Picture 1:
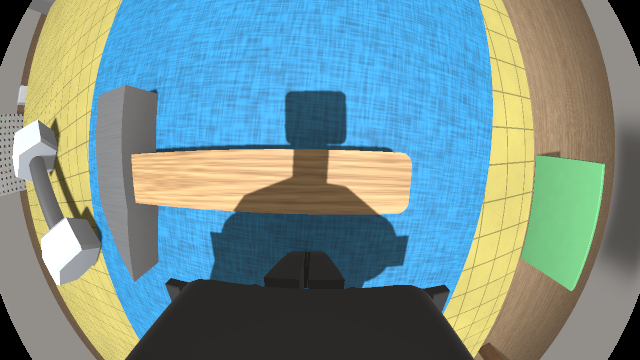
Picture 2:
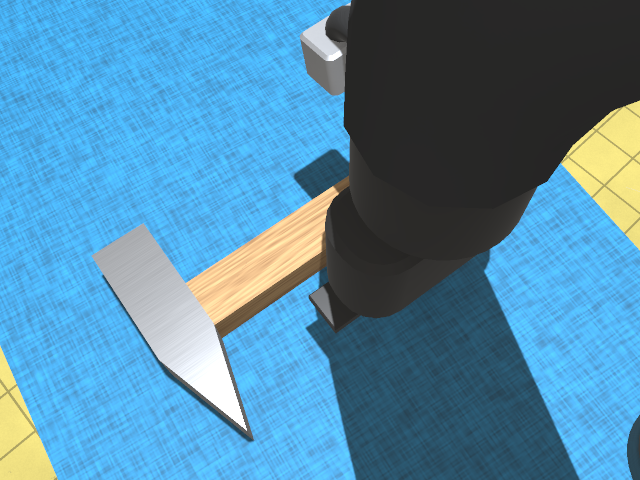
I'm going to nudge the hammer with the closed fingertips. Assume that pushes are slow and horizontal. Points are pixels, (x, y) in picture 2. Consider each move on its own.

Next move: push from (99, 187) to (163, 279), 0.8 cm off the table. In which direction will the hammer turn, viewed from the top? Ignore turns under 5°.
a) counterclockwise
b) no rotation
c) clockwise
b

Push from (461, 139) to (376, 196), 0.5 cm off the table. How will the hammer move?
It slides along with almost no turn.

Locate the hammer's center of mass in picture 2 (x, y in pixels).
(183, 313)

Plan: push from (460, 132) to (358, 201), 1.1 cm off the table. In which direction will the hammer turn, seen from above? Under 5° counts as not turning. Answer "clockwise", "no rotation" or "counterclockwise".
no rotation

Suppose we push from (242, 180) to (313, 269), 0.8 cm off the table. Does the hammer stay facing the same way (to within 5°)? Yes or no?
No

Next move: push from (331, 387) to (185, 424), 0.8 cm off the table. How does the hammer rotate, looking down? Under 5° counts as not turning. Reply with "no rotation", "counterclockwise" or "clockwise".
clockwise

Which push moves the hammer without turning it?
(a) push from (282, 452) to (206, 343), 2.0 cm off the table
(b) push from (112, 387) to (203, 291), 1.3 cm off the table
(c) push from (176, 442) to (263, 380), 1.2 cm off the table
(b)

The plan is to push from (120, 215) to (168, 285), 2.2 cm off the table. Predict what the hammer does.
It slides along with almost no turn.

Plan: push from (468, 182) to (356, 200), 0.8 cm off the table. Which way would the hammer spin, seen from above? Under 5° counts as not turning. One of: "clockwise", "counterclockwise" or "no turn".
counterclockwise

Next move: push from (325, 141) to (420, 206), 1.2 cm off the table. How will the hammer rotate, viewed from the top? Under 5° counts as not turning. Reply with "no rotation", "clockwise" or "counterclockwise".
clockwise

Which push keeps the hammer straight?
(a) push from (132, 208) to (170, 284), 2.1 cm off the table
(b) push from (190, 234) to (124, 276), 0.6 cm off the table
(a)

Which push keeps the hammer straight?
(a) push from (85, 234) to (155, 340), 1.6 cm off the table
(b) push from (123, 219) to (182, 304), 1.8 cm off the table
(b)
